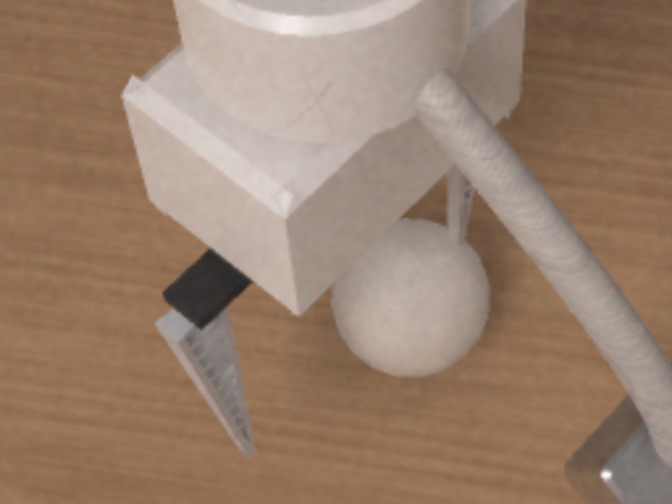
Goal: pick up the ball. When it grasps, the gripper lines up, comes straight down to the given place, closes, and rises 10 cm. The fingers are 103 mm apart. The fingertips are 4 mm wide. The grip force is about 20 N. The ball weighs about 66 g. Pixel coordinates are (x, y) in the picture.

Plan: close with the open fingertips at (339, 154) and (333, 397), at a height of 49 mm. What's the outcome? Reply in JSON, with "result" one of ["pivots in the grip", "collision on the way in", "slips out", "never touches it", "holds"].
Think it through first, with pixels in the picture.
Way in: clear.
Between the pads: nothing. They close 2 mm to the side of it.
Answer: {"result": "never touches it"}
